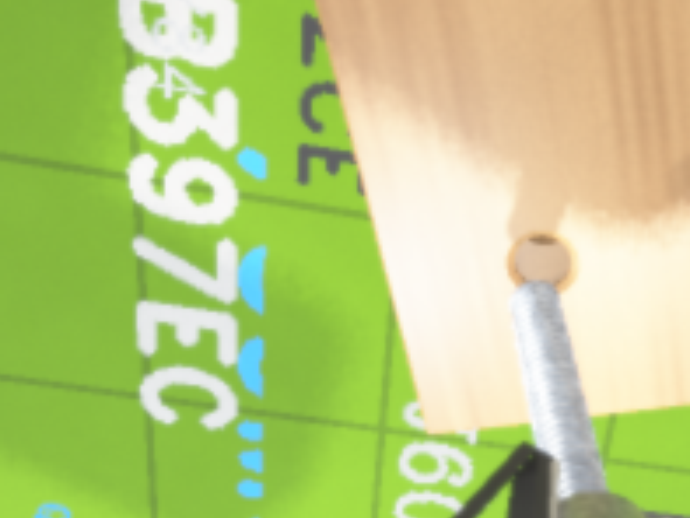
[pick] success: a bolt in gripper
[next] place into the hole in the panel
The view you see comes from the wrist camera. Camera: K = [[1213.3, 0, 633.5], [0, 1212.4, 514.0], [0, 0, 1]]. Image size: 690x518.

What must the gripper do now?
Swing the bolt's rear end 8.3 degrees to the left and 5.3 degrees toward the viewer, pivoting on its tip. Move the bolt 1 mm to the right and 1 mm away from the viewer. Then slide it straight in.

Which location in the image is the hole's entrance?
(543, 264)

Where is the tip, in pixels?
(534, 300)

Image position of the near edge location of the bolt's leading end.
(536, 278)

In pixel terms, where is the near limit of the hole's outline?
(544, 238)

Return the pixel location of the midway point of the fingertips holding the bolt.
(599, 503)

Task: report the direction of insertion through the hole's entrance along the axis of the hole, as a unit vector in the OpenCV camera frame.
[-0.04, -0.61, 0.79]

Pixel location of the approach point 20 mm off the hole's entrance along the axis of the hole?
(539, 347)

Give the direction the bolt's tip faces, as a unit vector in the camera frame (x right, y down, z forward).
[-0.18, -0.68, 0.71]

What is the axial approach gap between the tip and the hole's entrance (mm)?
10

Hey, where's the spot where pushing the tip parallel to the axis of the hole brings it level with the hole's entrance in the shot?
(536, 259)
